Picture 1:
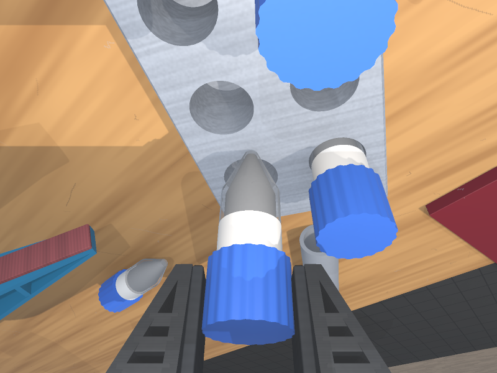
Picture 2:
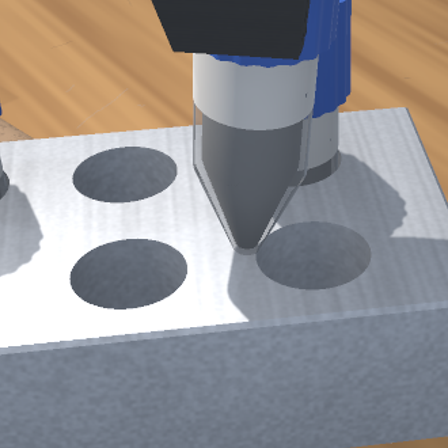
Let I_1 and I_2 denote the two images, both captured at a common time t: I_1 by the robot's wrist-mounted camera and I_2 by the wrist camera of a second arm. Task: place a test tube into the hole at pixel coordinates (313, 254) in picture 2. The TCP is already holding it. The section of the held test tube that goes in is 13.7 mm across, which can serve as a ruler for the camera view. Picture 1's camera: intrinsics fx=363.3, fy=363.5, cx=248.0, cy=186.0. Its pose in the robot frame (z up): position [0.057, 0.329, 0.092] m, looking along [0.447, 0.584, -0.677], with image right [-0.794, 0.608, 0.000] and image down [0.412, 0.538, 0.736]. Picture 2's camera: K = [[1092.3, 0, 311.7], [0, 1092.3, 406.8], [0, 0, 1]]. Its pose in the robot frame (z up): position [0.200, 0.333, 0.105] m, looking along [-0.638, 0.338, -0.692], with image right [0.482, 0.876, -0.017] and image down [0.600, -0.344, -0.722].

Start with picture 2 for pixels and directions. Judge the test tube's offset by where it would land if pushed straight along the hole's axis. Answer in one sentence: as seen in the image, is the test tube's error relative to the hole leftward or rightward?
Its error is leftward.

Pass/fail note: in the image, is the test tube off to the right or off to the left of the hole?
Off to the left

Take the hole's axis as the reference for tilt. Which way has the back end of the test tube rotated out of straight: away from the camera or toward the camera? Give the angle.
Toward the camera, 2°

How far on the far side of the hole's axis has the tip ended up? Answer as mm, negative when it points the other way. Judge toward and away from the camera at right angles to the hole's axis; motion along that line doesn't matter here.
1.7

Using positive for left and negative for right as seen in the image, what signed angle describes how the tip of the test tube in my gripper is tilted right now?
6°

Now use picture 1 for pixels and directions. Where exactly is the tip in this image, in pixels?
[251, 154]

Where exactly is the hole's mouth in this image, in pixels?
[250, 177]

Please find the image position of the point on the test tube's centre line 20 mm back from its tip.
[250, 222]

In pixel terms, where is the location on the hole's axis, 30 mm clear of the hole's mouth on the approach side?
[251, 277]

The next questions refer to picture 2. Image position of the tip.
[246, 247]

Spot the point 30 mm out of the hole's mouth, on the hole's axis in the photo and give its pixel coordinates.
[309, 26]

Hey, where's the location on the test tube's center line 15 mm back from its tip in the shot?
[251, 145]

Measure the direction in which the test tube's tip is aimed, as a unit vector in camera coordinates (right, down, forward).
[-0.08, 0.70, 0.71]

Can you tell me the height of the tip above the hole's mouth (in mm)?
0.3

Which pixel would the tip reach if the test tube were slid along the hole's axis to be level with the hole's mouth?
[246, 249]

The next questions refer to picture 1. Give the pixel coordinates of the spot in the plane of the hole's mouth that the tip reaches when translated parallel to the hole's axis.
[251, 153]
